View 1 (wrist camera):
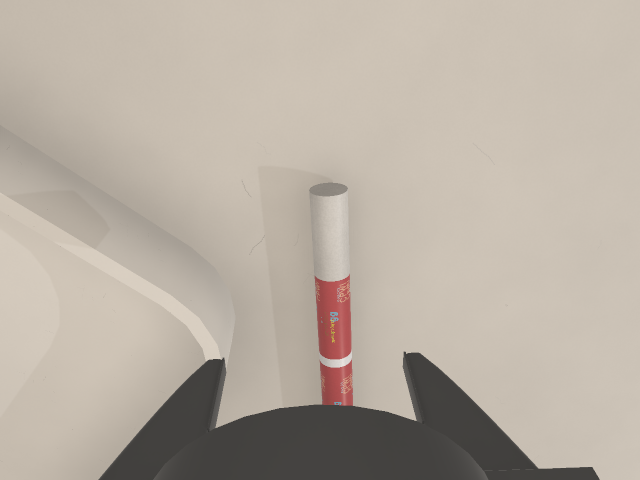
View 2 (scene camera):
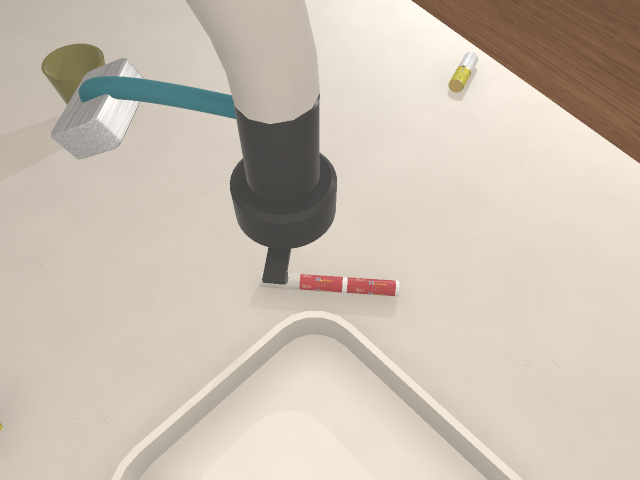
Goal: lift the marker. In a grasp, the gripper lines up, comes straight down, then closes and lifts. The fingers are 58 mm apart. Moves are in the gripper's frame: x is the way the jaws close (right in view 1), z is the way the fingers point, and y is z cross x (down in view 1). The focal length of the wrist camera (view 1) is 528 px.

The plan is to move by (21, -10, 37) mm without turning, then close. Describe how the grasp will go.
The fingers miss it, and close on air.
